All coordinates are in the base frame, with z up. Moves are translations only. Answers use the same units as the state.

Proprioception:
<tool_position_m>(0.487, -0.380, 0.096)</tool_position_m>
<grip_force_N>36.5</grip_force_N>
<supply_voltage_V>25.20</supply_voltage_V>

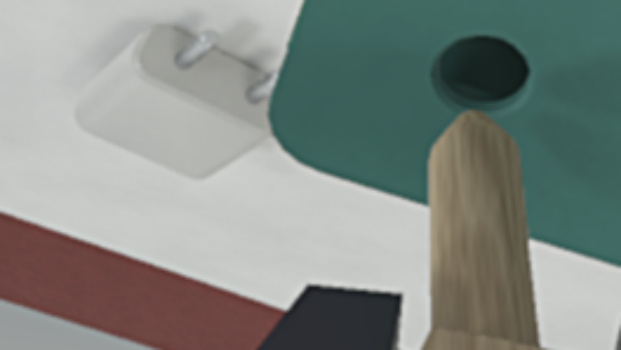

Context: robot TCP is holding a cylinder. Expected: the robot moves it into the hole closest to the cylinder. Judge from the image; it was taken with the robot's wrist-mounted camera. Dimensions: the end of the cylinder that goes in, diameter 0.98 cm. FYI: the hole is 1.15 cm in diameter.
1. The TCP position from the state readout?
(0.487, -0.380, 0.096)
